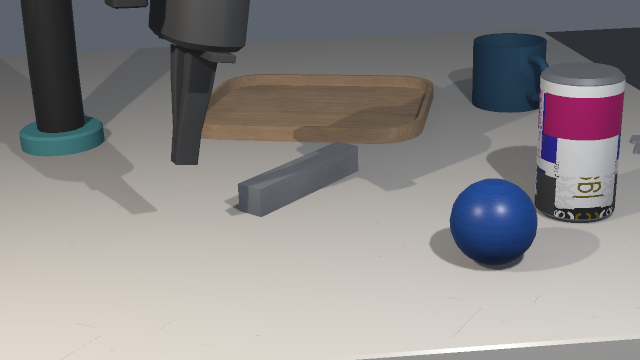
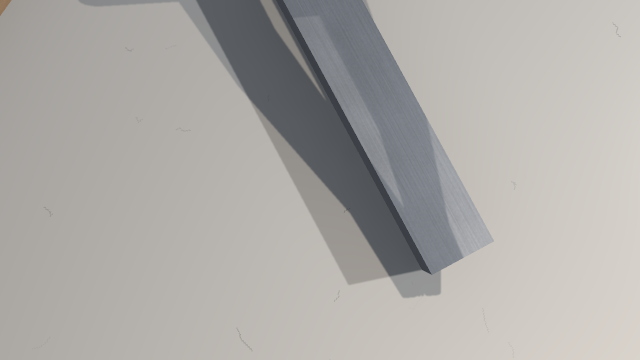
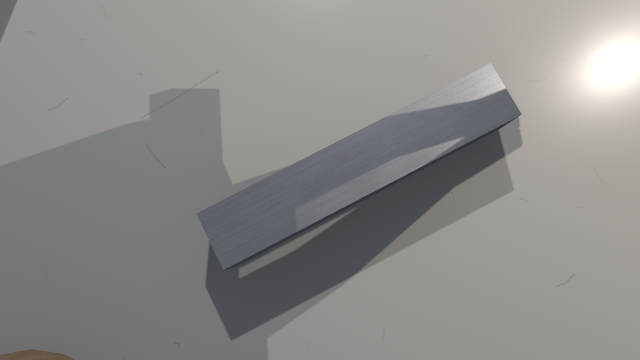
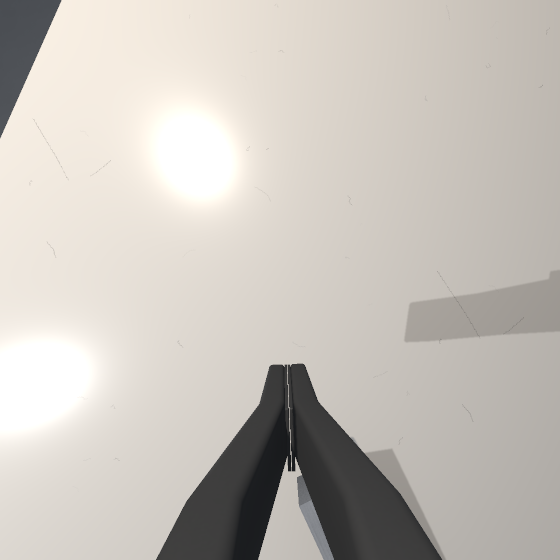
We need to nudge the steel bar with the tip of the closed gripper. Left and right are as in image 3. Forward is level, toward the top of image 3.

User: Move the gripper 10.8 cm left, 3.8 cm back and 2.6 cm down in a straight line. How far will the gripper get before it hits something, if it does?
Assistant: All the way
